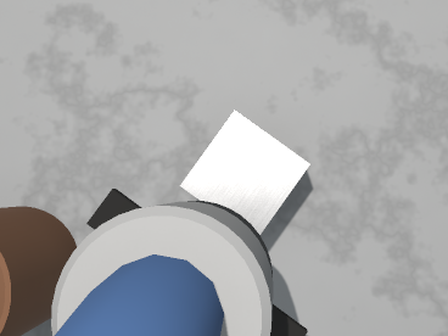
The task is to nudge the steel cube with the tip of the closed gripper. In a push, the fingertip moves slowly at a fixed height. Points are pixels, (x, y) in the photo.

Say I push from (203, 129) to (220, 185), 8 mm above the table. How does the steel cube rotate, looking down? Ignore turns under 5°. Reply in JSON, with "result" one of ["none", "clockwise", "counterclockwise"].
{"result": "counterclockwise"}

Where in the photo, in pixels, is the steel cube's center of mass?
(247, 175)
